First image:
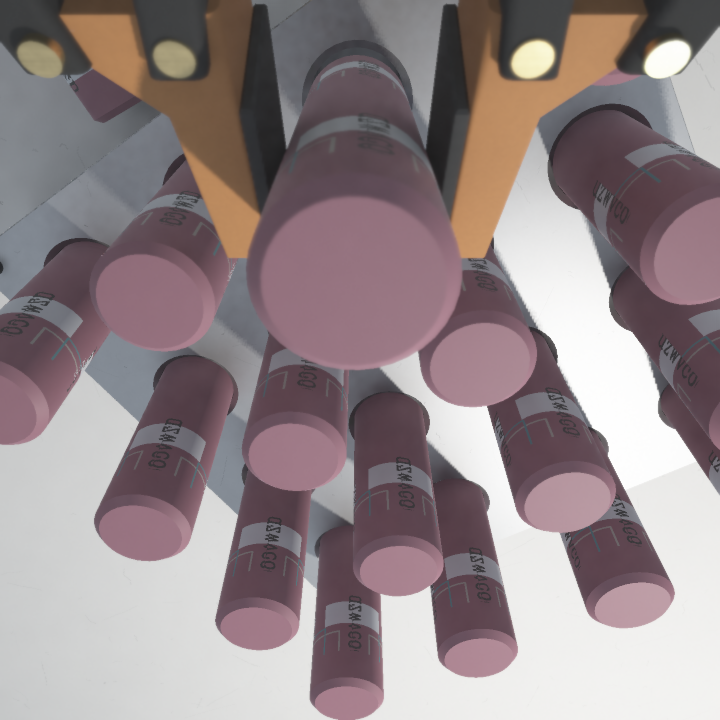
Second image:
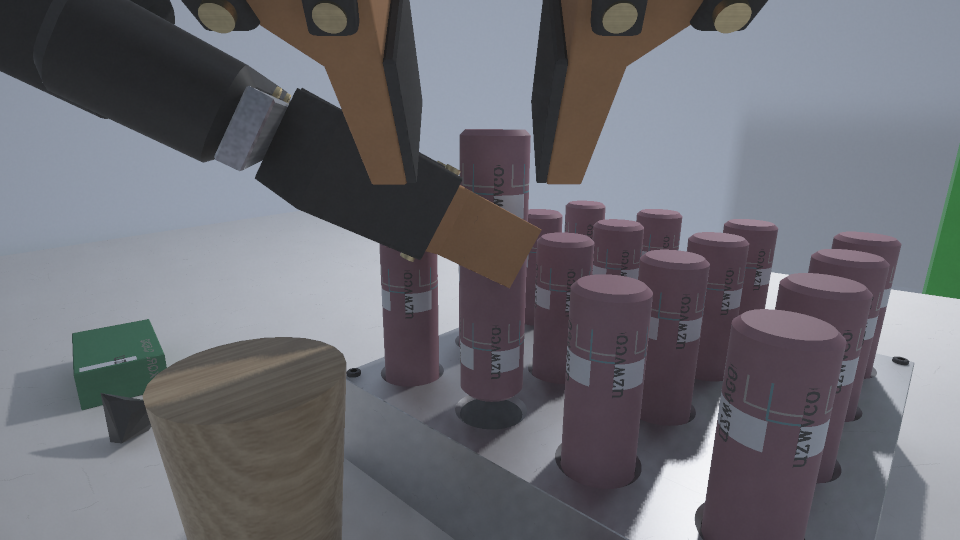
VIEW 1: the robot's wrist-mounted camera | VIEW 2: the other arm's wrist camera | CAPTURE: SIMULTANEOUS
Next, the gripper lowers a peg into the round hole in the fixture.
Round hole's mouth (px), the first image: x=357, y=102
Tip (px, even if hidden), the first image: x=357, y=109
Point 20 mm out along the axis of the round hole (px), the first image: x=357, y=117
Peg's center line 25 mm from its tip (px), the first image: x=356, y=131
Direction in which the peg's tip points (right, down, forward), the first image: [0.00, -0.54, 0.84]
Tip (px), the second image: x=491, y=388
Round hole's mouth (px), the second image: x=491, y=409
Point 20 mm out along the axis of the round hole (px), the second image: x=491, y=365
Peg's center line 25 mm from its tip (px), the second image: x=492, y=332
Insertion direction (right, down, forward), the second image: [-0.01, 0.96, 0.27]
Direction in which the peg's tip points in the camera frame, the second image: [-0.01, 0.96, 0.27]
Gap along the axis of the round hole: 9.8 mm
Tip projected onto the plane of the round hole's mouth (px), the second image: x=491, y=409
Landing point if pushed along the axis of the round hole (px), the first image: x=357, y=102

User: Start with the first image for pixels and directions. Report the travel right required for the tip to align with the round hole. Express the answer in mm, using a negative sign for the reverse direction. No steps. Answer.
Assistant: 0.0

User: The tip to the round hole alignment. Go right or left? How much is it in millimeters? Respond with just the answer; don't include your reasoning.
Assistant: 0.0 mm
